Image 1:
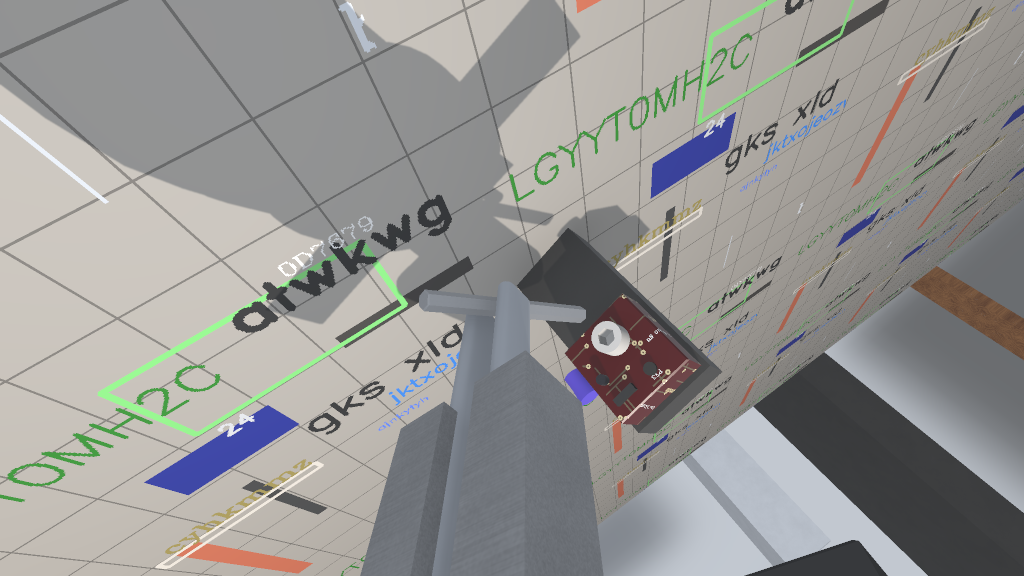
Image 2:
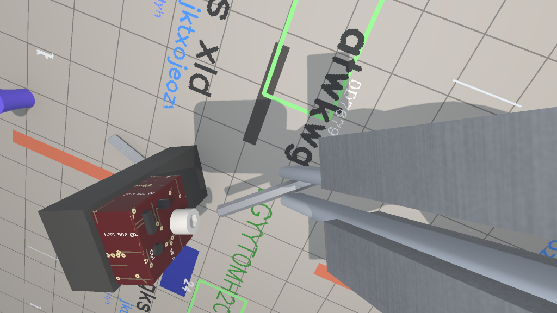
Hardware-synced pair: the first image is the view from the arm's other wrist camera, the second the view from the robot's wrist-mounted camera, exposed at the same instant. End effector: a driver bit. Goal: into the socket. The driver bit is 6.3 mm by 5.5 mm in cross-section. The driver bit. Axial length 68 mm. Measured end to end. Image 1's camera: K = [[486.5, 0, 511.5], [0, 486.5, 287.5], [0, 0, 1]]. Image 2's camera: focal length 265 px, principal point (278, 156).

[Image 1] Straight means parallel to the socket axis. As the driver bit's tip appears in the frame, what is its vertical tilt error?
Tip tilted up
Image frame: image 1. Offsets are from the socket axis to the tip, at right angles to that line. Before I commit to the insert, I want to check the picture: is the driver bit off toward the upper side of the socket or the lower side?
It's off toward the upper side in the picture.
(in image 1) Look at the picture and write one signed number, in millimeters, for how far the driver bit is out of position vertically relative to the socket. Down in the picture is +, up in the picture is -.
-4.0 mm
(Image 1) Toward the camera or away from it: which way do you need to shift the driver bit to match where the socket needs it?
Toward
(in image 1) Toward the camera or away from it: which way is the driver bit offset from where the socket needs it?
Away
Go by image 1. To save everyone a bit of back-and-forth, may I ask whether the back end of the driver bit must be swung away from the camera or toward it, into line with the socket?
Toward
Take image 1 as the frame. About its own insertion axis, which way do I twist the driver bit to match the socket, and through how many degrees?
Counterclockwise, through 15.5 degrees.
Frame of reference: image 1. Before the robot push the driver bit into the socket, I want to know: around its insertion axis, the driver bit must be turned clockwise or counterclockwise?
Counterclockwise
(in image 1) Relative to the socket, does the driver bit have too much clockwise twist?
Yes.
